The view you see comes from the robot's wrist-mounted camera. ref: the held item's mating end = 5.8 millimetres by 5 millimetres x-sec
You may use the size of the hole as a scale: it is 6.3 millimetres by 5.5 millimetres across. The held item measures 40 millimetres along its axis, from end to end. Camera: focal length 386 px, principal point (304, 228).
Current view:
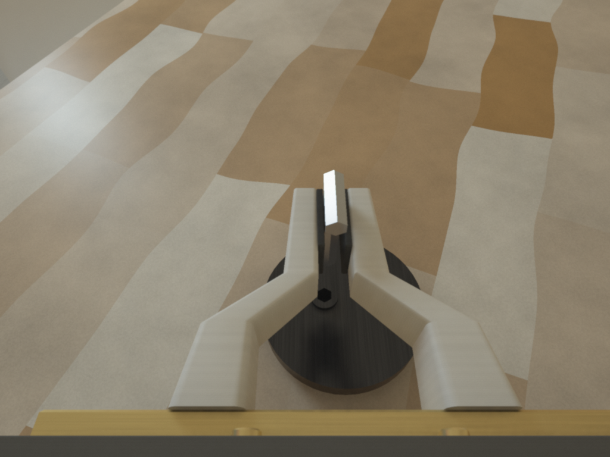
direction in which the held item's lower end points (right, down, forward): [0.01, 0.57, 0.82]
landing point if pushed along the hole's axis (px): (326, 295)
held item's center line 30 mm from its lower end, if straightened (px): (330, 202)
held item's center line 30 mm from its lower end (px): (332, 203)
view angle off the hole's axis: 25 deg
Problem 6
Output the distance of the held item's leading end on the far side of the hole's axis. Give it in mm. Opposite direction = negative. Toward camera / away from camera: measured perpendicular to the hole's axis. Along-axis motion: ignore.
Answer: -0.1
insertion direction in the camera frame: [0.03, 0.58, 0.82]
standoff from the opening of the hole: 27.3 mm
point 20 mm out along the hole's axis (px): (325, 270)
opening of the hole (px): (324, 295)
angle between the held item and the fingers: 88 deg
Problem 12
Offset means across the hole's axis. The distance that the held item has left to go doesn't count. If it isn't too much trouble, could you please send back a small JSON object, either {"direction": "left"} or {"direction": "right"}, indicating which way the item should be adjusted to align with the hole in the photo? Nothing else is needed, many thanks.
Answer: {"direction": "left"}
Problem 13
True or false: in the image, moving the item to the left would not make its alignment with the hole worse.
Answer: True
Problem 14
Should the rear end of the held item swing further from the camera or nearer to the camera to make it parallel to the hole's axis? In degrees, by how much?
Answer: further, 1 deg
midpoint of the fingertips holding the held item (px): (330, 204)
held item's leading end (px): (327, 259)
